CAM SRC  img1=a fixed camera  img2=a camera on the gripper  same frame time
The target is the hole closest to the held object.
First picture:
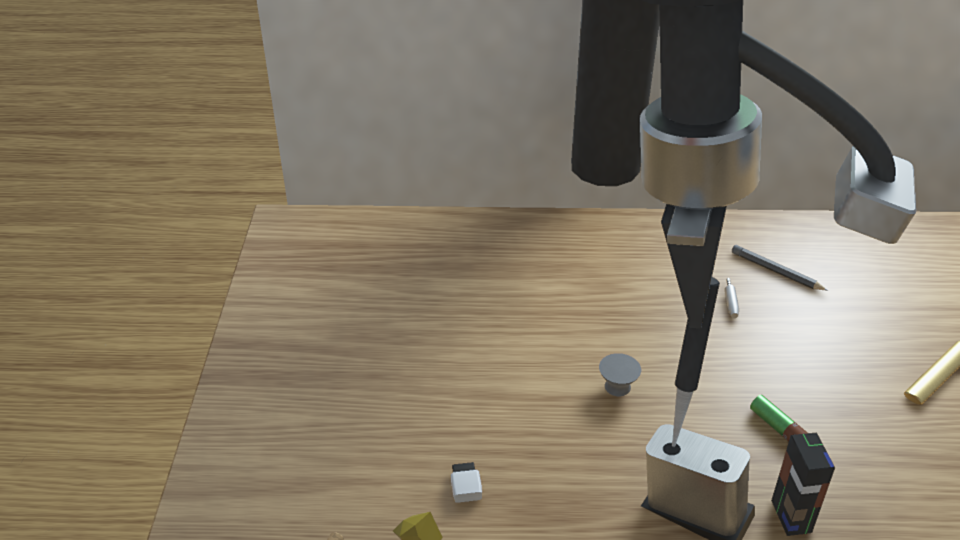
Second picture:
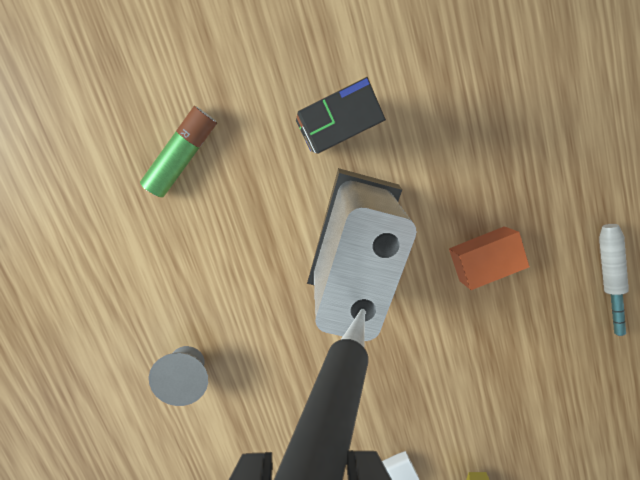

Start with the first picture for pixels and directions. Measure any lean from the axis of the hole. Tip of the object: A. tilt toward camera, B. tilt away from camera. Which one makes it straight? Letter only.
B

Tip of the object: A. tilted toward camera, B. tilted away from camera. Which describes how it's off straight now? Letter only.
A

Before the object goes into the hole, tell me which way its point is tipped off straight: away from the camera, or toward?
Toward

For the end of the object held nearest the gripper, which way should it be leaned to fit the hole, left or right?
left

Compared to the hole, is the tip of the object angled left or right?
Left.

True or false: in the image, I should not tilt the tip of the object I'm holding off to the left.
True

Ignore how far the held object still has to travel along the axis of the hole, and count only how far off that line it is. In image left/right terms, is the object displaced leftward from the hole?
No

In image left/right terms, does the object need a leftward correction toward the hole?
Yes
